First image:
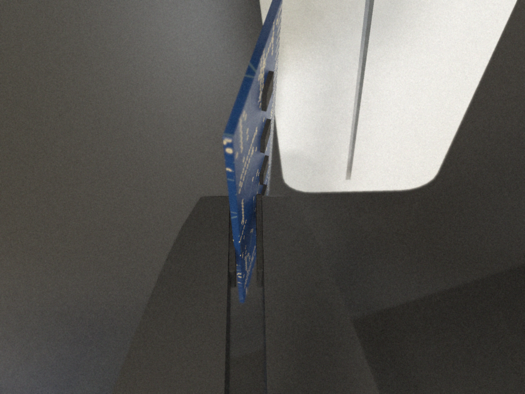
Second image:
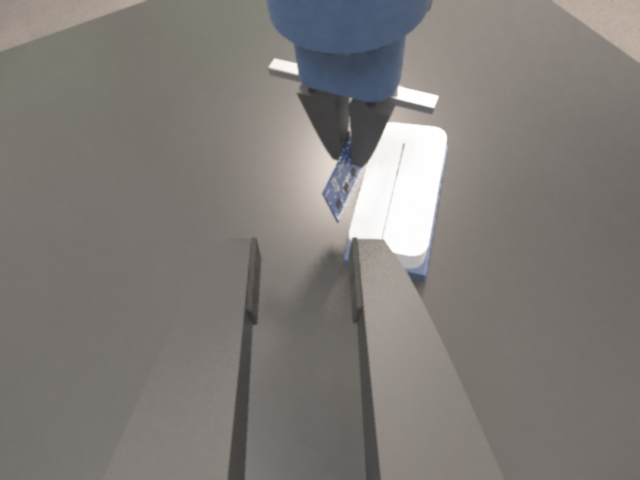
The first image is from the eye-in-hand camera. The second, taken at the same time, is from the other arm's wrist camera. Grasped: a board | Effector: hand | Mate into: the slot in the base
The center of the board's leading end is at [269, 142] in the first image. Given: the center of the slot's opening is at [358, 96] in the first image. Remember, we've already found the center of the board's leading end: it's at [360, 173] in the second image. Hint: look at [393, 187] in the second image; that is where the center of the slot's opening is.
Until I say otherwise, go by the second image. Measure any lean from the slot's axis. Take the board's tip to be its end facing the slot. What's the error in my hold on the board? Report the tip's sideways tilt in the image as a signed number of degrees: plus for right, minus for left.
11°
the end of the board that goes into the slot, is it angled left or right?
right
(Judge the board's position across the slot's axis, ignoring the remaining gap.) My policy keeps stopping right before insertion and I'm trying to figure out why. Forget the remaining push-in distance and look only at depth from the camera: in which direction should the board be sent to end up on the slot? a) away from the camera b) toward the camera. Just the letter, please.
b
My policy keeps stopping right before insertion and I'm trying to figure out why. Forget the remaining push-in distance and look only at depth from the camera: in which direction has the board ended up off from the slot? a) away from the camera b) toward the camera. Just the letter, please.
a
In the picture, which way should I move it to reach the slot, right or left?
right
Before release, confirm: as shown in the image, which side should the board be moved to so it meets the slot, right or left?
Right
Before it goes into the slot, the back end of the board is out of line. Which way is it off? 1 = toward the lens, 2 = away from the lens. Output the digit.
2
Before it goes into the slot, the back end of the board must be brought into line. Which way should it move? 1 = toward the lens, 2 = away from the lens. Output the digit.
1
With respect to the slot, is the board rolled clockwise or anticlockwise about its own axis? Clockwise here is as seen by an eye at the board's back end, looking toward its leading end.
Clockwise
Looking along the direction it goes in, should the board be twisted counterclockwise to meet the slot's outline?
Yes.
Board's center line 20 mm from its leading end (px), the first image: [252, 203]
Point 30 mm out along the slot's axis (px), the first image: [367, 185]
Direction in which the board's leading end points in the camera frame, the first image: [0.24, -0.85, 0.48]
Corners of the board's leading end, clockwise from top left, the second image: [378, 131], [380, 131], [340, 220], [338, 220]
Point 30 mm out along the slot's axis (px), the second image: [395, 162]
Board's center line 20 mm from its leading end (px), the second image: [353, 155]
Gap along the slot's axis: 14.1 mm
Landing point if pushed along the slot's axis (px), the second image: [361, 184]
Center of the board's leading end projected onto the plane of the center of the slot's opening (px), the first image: [271, 103]
